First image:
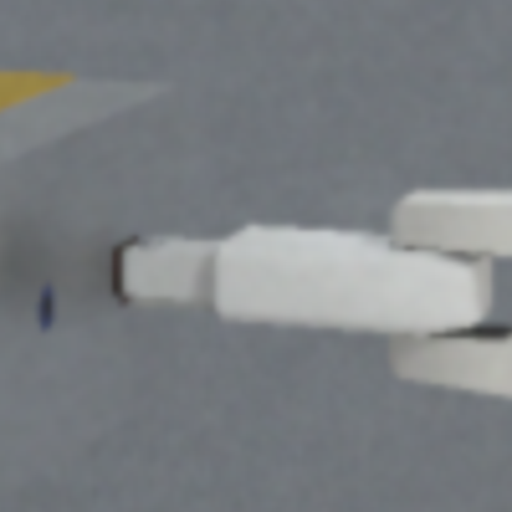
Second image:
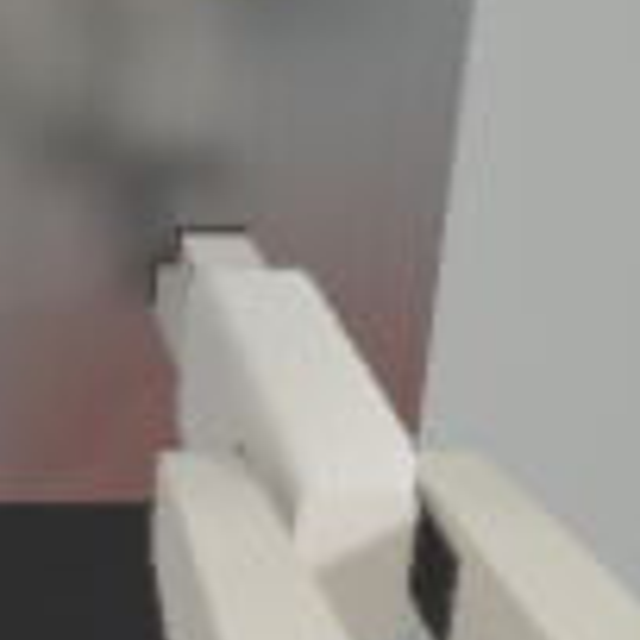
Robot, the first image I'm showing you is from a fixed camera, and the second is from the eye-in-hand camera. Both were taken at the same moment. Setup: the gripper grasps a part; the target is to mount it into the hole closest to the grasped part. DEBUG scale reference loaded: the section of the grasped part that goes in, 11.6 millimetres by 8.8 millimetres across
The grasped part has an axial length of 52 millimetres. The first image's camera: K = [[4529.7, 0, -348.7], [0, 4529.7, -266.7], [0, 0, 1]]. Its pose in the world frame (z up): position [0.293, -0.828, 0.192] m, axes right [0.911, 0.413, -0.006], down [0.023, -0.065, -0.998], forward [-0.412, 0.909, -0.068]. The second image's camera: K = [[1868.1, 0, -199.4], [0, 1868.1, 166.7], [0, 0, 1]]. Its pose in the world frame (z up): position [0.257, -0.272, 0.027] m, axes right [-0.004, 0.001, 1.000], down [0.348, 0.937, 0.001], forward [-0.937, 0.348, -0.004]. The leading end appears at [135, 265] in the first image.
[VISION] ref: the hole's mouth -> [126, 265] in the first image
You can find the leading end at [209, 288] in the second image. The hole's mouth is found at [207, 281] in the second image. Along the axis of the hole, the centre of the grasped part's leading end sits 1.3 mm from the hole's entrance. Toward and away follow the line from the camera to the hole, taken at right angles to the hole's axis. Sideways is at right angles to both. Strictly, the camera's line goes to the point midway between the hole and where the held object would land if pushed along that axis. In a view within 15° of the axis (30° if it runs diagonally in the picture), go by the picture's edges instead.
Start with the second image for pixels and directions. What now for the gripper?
It's lined up and straight, so push it straight in.
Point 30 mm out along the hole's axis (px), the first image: [323, 279]
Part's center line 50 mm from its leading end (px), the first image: [468, 288]
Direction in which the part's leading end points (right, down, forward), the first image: [-0.91, -0.02, 0.41]
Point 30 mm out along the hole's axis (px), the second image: [276, 422]
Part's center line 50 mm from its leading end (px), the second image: [344, 559]
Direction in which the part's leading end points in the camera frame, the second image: [0.00, -0.35, 0.94]
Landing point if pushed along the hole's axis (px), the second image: [207, 283]
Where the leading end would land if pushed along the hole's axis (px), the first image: [126, 264]
